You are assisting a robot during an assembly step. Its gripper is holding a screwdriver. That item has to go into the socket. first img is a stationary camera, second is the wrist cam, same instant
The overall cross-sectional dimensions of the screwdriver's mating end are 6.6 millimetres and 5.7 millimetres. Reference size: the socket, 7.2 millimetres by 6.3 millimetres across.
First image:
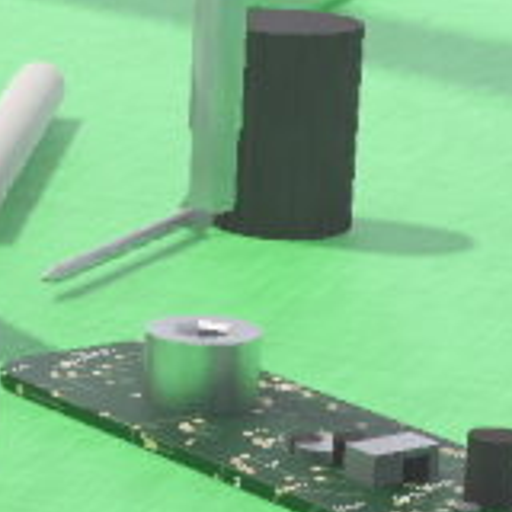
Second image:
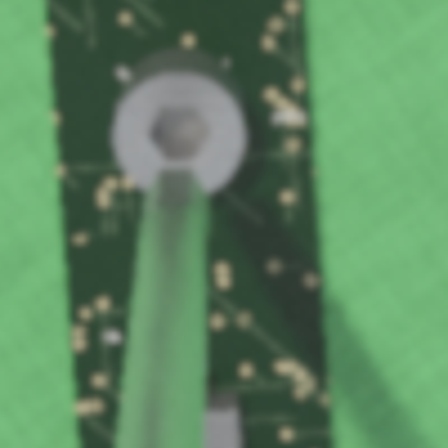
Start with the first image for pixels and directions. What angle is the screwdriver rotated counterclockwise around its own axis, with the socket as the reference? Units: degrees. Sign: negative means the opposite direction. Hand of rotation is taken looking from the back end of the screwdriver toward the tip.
-4

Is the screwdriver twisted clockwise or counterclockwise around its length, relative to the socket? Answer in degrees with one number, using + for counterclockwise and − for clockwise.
-4
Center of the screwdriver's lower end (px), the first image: (210,208)
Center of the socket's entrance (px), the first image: (203,329)
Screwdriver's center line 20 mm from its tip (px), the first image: (218,47)
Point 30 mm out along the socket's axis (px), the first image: (215,92)
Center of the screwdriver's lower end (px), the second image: (176,193)
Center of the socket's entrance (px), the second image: (179,136)
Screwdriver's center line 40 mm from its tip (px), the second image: (162,406)
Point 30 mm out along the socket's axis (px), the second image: (170,256)
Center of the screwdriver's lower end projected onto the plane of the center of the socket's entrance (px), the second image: (180,136)
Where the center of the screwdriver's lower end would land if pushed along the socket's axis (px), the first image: (204,329)

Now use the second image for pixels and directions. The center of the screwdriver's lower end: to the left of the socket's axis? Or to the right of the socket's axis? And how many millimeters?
Right, 0.2 mm
